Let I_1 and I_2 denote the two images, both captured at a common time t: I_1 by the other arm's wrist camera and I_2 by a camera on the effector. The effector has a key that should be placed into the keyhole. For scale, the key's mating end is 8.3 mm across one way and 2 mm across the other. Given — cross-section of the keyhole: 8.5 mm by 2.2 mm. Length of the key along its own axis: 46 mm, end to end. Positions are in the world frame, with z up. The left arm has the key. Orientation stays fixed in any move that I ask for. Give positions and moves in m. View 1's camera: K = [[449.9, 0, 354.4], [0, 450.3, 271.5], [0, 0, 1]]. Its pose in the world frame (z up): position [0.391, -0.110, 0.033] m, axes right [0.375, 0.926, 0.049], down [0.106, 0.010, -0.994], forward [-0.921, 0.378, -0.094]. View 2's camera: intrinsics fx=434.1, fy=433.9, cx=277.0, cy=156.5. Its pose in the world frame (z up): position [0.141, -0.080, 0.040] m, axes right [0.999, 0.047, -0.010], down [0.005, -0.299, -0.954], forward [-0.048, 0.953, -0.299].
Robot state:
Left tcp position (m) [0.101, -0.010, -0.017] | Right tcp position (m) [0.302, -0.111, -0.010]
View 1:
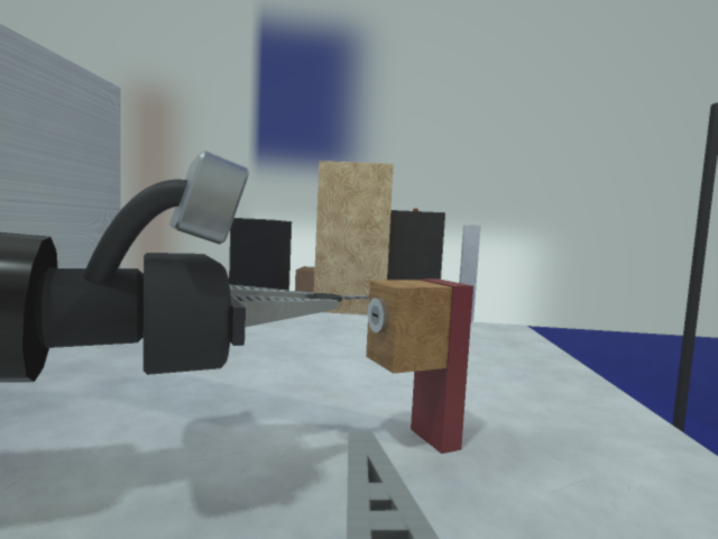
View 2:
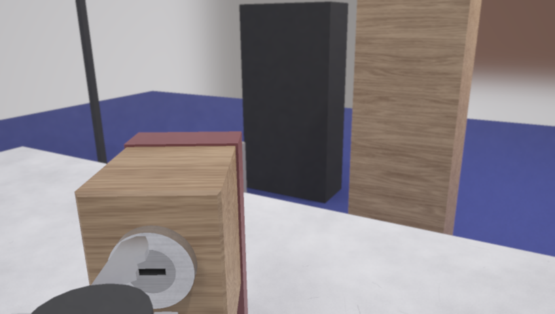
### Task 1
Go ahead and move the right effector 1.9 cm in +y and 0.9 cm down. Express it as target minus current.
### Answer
[0.000, 0.019, -0.009]
